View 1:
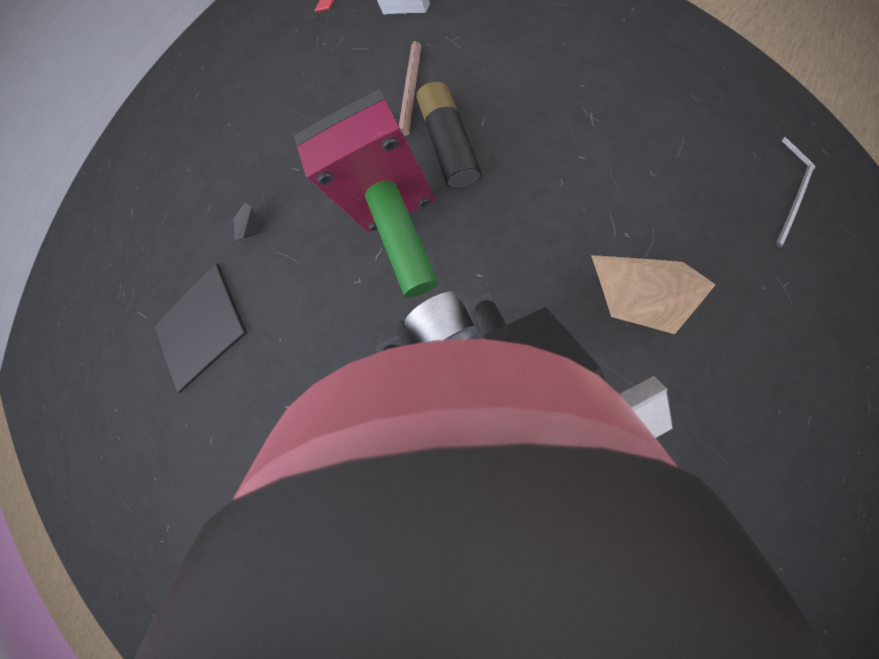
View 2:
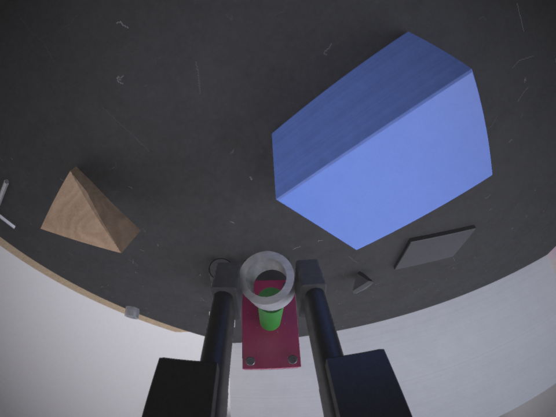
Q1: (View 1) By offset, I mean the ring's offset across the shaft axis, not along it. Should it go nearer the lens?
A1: Yes
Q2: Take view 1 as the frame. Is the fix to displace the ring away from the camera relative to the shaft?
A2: No
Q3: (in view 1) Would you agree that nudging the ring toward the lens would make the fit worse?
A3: No
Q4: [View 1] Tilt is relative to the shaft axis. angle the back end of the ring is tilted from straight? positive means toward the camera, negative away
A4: +7°
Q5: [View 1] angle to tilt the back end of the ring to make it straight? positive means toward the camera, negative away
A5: -7°
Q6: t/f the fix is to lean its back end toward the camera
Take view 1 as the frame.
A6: false
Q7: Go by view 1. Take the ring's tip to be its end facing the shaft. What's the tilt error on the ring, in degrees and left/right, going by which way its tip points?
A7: 8° left
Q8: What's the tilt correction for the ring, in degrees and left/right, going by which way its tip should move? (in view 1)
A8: 8° right
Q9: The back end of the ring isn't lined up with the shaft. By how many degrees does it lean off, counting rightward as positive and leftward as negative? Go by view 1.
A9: +8°
